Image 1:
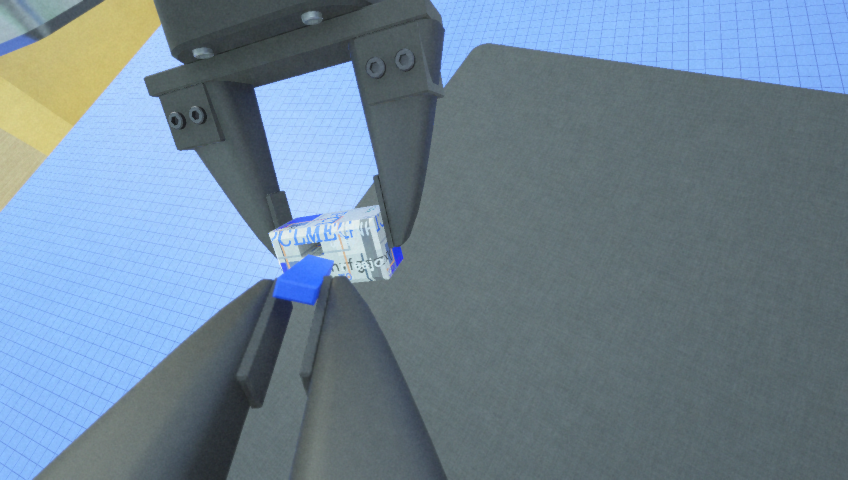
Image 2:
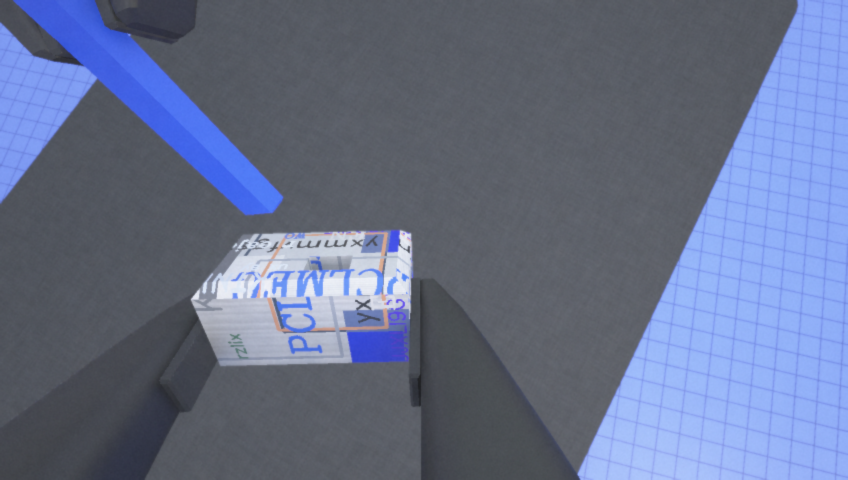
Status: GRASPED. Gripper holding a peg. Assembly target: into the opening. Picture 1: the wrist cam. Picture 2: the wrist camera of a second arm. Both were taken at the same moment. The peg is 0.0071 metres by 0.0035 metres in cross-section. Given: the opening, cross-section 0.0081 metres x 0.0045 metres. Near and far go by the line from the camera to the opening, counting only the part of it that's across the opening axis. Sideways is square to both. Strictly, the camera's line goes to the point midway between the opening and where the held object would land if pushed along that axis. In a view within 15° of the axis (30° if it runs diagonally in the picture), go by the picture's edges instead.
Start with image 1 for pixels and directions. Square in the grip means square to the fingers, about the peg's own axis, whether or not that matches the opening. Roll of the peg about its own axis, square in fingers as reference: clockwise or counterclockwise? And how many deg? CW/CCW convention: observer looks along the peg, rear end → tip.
17° clockwise
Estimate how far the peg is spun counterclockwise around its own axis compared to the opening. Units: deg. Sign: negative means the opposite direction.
-27
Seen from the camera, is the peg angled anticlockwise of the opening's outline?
No
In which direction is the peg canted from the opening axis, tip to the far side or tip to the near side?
far side
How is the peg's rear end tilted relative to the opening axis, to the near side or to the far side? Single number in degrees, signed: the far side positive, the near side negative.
-28
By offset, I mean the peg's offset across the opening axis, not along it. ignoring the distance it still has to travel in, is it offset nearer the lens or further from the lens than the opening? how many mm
nearer the lens, 7.7 mm
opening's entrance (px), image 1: (310, 250)
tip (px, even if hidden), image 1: (320, 263)
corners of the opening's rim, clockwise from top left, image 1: (297, 244), (320, 241), (324, 255), (301, 258)
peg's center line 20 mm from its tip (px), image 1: (310, 274)
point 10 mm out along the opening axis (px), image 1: (293, 263)
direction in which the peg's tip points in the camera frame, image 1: [-0.16, -0.07, 0.98]
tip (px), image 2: (265, 207)
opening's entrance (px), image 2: (328, 262)
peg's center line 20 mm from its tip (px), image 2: (161, 105)
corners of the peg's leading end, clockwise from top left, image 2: (259, 203), (281, 201), (272, 212), (250, 214)
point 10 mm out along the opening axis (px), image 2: (319, 213)
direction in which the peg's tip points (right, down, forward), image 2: [0.44, 0.64, 0.63]
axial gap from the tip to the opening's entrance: 11.0 mm
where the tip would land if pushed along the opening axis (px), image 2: (280, 262)
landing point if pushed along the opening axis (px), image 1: (337, 248)
